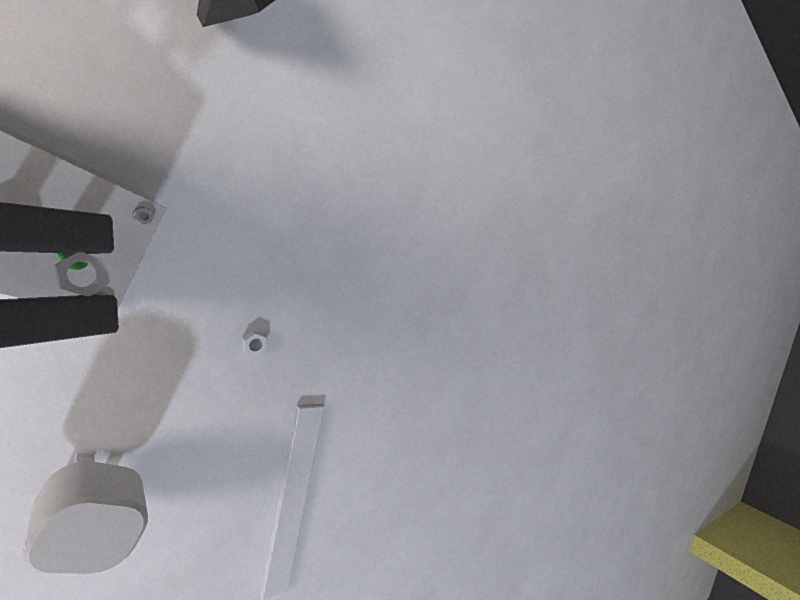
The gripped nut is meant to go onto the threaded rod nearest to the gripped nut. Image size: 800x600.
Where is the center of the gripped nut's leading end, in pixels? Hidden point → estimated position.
(80, 274)
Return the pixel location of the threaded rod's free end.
(76, 259)
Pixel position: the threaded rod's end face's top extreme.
(72, 248)
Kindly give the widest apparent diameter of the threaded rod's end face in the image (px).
28 px
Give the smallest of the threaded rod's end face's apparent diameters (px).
22 px
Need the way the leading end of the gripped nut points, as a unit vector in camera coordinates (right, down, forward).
[-0.71, -0.04, 0.70]
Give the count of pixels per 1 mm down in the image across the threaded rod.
3.8
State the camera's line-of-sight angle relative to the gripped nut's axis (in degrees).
7°
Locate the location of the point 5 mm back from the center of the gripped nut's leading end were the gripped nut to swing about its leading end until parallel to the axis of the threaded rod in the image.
(84, 279)
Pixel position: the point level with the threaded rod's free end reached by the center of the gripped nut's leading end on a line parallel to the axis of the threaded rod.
(74, 267)
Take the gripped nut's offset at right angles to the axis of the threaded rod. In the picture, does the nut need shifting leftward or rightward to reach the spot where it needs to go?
It needs shifting rightward.
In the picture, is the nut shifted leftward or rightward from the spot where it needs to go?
It's shifted leftward.
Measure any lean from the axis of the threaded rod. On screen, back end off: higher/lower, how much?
Higher, 13°
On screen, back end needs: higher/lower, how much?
Lower, 13°
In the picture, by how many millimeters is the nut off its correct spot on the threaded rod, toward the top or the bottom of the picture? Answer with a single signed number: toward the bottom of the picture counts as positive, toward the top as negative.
+1.9 mm
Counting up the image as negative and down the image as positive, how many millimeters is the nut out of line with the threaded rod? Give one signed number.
+1.9 mm
